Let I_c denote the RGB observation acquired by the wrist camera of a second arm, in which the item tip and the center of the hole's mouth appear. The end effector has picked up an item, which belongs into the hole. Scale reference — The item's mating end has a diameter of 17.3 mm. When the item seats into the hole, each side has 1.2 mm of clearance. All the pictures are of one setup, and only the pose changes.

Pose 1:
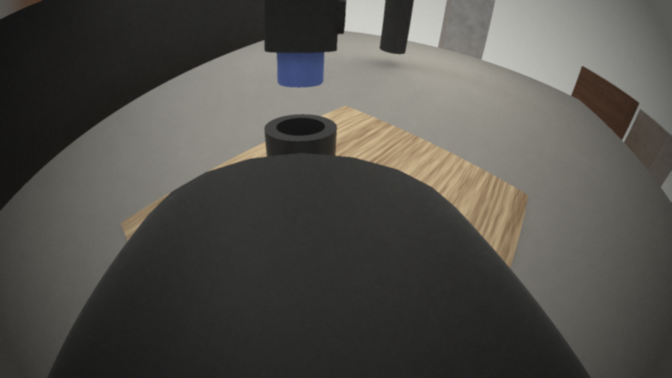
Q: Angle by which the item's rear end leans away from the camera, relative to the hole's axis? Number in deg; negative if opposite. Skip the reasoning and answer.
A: 0

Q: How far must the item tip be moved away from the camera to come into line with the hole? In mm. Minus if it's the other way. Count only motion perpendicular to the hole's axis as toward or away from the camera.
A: 0

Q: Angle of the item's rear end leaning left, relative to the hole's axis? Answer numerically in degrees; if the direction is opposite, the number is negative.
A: 0
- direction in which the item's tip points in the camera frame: [-0.05, 0.82, 0.57]
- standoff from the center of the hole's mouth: 18 mm

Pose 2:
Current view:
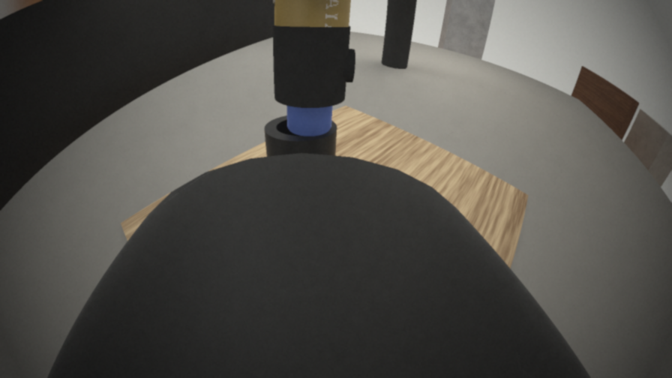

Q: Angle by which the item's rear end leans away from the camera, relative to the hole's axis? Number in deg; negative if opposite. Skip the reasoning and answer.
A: -4

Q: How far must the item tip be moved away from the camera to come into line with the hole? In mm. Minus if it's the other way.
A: +3

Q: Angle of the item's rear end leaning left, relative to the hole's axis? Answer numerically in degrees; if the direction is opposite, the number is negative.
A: 0
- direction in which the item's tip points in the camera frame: [-0.06, 0.78, 0.62]
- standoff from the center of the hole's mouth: 1 mm

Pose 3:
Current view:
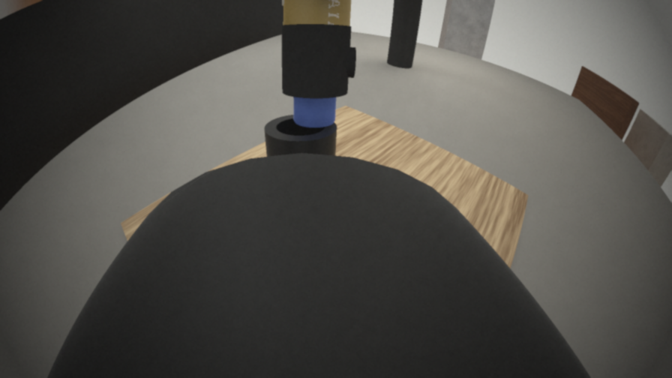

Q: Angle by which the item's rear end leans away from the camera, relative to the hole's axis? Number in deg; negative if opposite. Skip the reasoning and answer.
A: +2

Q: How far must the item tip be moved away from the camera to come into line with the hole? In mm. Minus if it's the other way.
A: -5

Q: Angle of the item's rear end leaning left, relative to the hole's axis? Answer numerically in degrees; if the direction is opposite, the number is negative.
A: 0
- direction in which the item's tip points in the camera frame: [-0.04, 0.83, 0.55]
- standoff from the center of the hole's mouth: 0 mm

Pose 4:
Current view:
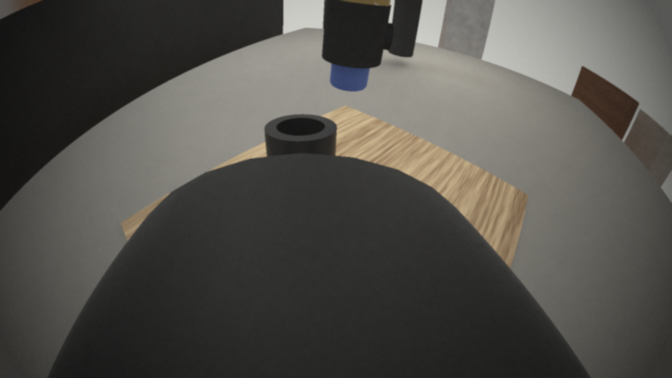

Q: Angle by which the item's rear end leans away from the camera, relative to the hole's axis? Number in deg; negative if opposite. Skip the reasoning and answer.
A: -11

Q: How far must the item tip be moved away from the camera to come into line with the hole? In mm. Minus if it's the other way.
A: -23

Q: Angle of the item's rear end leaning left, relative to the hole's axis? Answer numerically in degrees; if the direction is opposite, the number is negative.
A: -2
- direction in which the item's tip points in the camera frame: [-0.09, 0.69, 0.72]
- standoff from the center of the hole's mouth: 13 mm

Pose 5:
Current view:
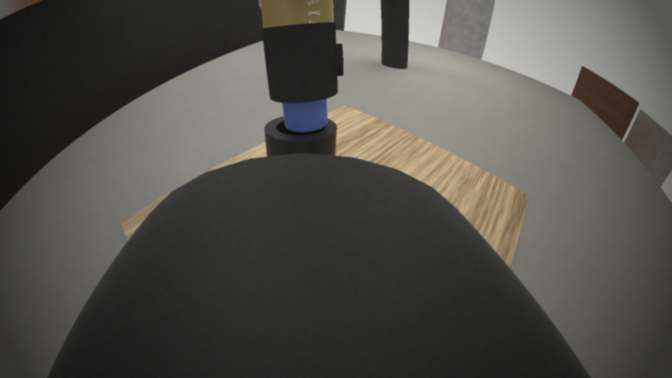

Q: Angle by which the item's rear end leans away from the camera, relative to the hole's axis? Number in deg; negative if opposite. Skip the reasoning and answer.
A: 0

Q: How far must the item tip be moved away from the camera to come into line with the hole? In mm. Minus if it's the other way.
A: 0

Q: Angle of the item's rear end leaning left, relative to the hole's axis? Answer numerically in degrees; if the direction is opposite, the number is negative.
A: +5
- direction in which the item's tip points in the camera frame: [0.04, 0.81, 0.58]
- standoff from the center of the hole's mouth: 1 mm

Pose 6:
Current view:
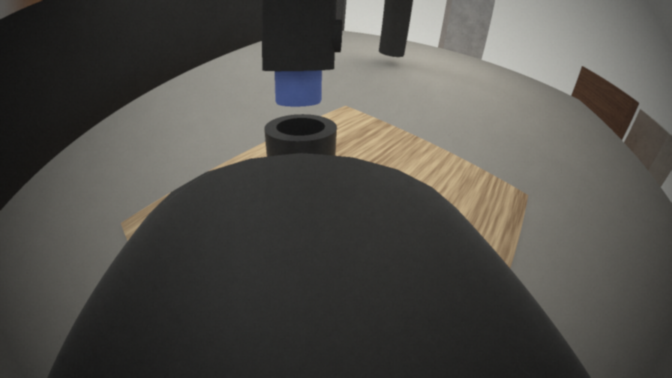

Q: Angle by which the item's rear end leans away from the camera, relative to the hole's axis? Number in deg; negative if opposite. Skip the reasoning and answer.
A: +6

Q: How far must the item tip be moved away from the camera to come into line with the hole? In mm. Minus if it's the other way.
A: +3

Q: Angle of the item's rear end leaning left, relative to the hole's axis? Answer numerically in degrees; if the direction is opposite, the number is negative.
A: 0
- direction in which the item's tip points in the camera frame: [-0.03, 0.87, 0.49]
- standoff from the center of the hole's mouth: 11 mm

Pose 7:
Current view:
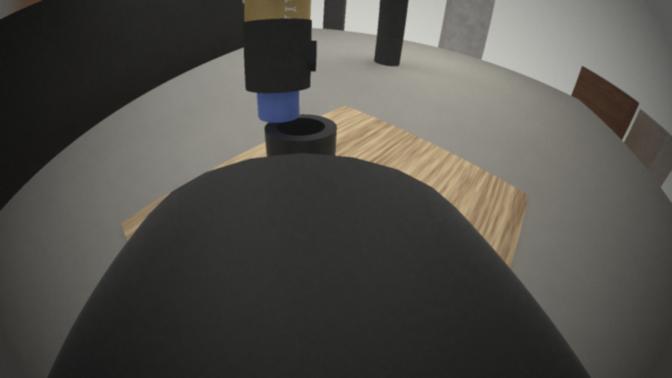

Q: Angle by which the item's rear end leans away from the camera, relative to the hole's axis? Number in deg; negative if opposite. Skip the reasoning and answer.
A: +2

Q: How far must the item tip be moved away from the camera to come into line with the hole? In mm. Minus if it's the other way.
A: -6

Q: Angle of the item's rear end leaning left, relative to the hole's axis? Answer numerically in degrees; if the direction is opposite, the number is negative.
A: 0
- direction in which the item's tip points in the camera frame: [-0.04, 0.84, 0.54]
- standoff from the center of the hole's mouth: 2 mm

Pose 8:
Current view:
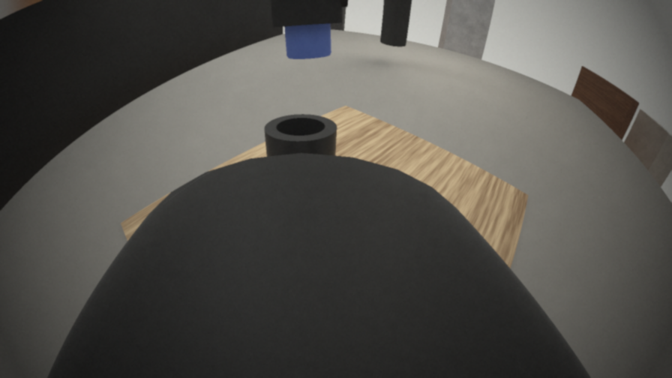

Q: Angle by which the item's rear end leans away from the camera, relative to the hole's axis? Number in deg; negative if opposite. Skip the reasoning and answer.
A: -2

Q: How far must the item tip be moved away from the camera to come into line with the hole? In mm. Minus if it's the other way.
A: -6

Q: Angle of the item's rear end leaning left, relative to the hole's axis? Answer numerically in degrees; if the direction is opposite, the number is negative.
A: +4
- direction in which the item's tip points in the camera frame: [0.03, 0.80, 0.60]
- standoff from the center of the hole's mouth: 28 mm
